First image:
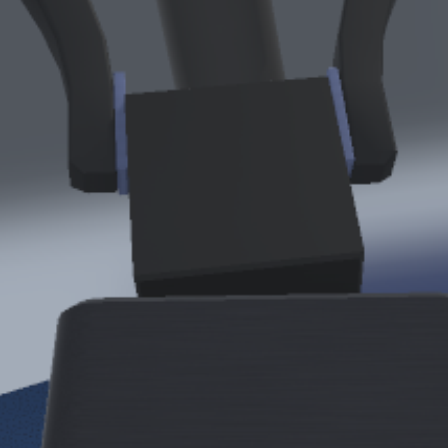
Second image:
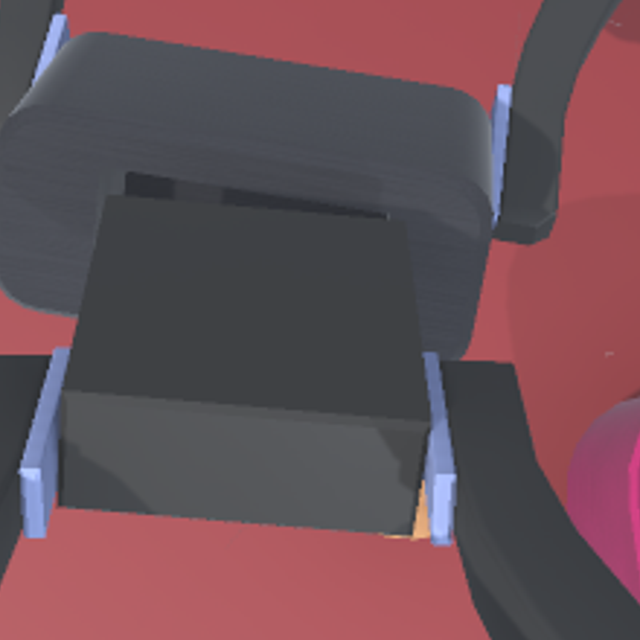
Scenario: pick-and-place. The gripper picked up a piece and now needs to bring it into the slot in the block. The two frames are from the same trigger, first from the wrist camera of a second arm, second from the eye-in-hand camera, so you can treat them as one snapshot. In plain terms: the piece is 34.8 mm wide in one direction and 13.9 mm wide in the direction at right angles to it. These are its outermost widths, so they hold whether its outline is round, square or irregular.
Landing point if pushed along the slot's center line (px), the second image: [258, 231]
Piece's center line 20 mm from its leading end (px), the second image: [246, 354]

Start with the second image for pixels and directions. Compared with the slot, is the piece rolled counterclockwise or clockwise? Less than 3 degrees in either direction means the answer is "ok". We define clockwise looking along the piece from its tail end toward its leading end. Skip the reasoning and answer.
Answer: ok
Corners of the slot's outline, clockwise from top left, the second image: [100, 166], [390, 214], [372, 320], [91, 272]
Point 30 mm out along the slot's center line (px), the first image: [268, 177]

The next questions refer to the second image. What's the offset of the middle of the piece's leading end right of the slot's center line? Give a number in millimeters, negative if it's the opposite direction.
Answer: 2

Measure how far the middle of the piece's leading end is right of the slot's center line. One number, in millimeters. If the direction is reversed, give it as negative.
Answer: 2

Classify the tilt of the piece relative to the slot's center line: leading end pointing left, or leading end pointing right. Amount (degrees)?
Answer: 7 degrees left
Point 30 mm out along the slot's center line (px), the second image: [195, 376]
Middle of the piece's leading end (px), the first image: [251, 292]
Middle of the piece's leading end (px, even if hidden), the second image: [251, 255]
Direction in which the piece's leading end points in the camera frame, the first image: [0.13, 0.79, -0.59]
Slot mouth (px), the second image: [237, 244]
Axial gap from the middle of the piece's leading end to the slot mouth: 6 mm
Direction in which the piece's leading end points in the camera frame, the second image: [0.01, -0.42, 0.91]
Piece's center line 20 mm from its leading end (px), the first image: [239, 192]

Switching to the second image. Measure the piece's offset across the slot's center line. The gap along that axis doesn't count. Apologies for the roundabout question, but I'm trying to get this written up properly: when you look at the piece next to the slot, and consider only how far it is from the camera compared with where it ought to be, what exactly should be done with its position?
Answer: Move it farther from the camera
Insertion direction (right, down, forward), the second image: [0.13, -0.36, 0.92]

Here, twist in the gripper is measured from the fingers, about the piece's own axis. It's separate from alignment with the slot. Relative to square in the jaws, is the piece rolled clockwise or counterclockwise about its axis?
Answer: Clockwise
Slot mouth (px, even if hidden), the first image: [267, 335]
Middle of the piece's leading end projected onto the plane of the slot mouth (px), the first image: [251, 328]
